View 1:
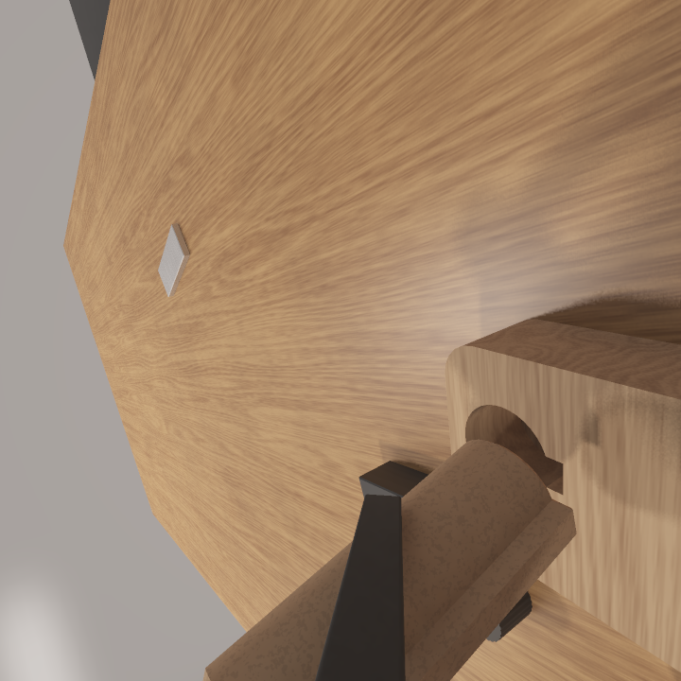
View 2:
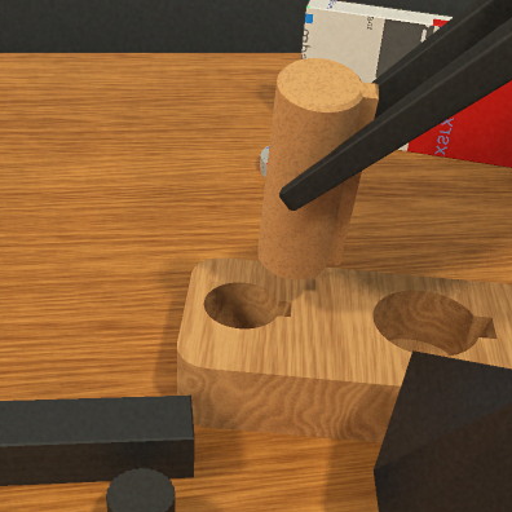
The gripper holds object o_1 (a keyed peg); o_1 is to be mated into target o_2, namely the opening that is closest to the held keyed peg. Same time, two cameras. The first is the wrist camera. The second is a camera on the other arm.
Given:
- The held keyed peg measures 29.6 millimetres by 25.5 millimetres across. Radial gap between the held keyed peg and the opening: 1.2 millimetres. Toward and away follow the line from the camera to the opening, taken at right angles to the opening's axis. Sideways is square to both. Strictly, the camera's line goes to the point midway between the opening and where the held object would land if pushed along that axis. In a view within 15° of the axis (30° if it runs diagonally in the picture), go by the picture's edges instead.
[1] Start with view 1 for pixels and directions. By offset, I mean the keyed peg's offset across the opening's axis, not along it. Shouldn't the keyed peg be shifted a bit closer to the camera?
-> No

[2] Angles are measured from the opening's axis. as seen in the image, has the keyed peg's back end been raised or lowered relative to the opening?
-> it's been lowered.

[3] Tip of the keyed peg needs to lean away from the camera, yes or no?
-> Yes

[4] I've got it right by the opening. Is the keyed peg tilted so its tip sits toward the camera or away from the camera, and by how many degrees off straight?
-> Tip toward the camera, 7°

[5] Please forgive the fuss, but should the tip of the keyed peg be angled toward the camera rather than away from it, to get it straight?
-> No
